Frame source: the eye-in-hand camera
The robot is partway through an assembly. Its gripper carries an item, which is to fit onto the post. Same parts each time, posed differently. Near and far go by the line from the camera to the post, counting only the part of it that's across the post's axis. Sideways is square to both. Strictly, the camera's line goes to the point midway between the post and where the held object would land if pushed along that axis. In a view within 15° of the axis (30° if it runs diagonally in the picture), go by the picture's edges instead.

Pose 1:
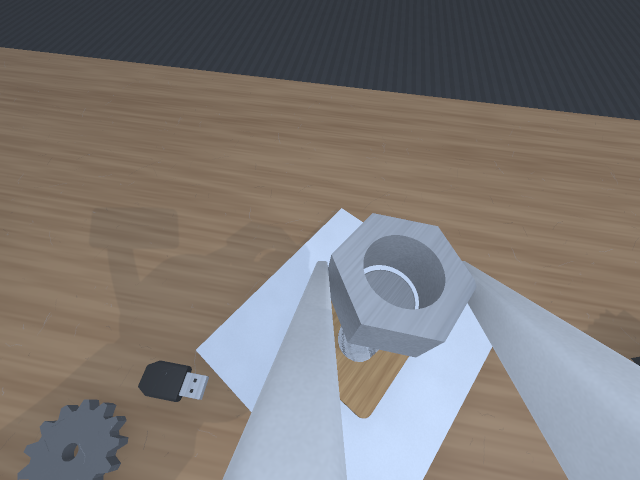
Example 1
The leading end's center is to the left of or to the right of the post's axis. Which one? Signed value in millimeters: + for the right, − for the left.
-0.1

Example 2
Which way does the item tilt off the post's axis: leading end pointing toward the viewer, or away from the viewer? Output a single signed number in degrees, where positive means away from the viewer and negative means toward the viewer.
-5

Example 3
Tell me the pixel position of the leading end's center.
[384, 295]

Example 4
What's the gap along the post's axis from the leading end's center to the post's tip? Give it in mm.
2.0 mm

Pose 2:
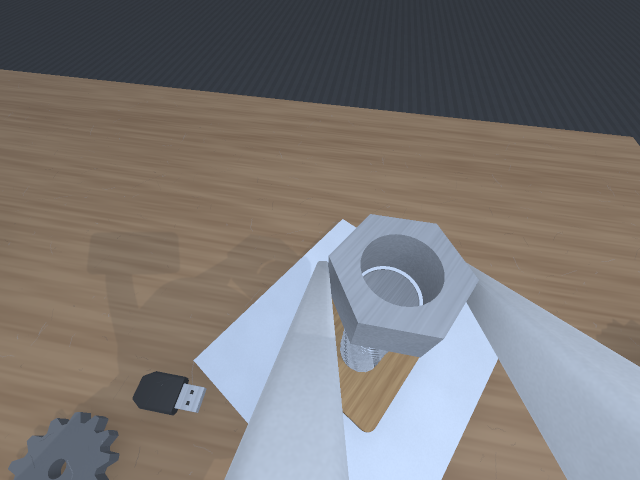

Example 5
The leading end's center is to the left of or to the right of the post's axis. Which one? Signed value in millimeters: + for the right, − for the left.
+0.1

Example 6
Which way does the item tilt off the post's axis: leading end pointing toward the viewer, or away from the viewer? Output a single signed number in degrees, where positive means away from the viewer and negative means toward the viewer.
0

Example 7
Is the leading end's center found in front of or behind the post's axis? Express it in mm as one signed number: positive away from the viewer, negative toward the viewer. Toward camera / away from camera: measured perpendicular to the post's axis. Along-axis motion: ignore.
-0.1

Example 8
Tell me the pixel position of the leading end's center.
[387, 296]

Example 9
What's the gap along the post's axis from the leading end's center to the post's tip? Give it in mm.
0.4 mm
